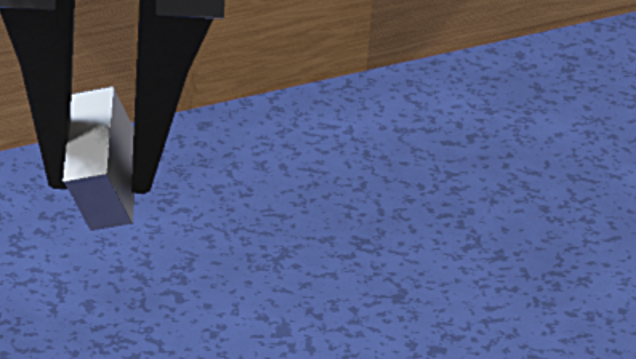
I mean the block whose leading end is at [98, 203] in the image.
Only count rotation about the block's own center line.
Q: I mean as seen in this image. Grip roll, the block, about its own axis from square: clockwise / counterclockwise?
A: Counterclockwise

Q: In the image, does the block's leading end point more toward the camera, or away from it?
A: Toward
